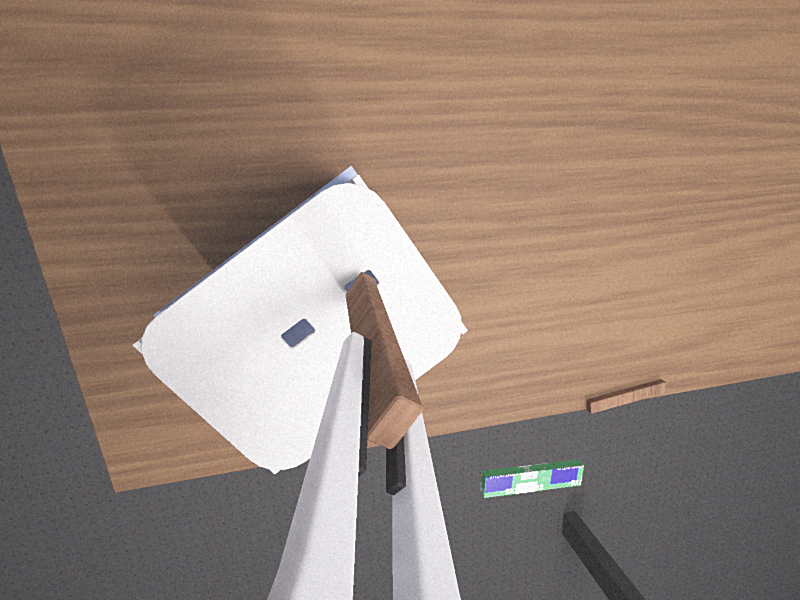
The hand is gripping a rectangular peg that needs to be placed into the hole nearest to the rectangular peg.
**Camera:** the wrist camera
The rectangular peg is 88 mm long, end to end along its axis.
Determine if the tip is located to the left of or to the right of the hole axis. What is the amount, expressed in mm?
1.1 mm left
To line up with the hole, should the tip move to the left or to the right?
Right
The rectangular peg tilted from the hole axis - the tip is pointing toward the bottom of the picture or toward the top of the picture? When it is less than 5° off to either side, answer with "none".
Up
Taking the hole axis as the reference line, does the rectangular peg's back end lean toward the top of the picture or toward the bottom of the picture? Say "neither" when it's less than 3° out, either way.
Down
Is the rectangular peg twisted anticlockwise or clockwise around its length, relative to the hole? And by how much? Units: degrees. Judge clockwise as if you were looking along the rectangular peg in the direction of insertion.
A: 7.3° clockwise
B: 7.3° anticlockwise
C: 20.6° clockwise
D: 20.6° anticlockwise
D
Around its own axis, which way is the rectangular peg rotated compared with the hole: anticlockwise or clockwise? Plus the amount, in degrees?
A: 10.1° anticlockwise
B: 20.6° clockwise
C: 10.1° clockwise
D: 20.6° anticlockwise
D
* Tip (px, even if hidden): [360, 287]
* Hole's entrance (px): [362, 285]
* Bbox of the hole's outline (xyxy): [343, 268, 380, 302]
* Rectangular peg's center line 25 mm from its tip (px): [366, 310]
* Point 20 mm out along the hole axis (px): [367, 297]
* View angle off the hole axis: 14.6°
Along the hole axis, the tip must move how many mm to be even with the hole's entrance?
Unclear from nearly end-on: roughly 0 to 14 mm. A look from the side would settle it.
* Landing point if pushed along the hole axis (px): [359, 286]
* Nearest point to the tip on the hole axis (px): [362, 286]
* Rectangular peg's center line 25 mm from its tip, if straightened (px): [366, 303]
